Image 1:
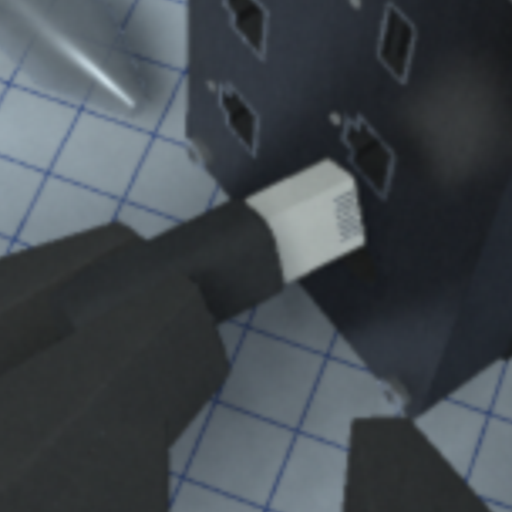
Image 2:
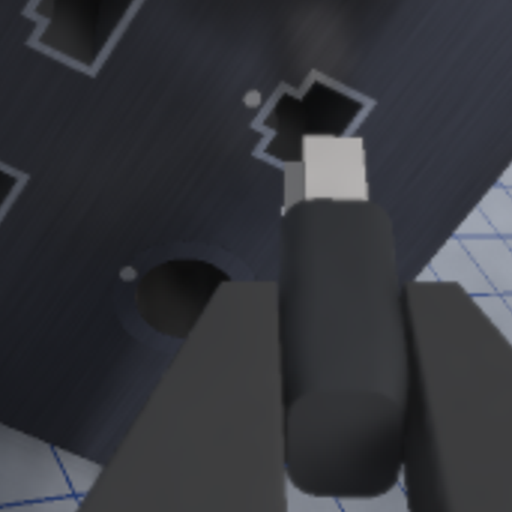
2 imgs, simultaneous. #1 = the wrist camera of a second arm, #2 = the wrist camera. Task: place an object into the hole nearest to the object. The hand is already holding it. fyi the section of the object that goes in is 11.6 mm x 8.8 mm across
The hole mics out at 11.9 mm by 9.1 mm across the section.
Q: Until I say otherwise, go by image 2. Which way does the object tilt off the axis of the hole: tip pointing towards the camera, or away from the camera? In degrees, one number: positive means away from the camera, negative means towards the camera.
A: 6
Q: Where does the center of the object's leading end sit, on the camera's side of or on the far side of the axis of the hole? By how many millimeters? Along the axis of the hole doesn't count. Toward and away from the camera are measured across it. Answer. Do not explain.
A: far side, 2.8 mm
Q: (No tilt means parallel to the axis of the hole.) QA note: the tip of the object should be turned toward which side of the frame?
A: Left
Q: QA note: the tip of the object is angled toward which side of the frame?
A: Right
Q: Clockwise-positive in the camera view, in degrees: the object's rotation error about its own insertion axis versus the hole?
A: -31°
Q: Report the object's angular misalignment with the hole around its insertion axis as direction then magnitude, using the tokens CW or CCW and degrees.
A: CCW 31
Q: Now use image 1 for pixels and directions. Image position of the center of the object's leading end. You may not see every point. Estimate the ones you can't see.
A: (347,200)
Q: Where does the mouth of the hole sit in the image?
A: (372,158)
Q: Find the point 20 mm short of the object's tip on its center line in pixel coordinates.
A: (230,258)
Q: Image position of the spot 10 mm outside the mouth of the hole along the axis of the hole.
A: (318,193)
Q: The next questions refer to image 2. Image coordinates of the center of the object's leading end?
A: (331,179)
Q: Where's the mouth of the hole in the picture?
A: (313,128)
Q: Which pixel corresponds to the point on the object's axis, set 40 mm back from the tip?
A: (342,402)
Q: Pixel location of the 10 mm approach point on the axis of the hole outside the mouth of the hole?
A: (317,177)
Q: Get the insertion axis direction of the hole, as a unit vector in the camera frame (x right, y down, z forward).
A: [0.00, -0.48, 0.88]
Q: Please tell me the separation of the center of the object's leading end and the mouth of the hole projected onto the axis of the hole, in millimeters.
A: 6.8 mm
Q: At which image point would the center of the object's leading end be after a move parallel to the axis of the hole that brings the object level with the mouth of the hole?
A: (328,146)
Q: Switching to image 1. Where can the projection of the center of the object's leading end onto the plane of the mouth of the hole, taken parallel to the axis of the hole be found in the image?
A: (383,177)
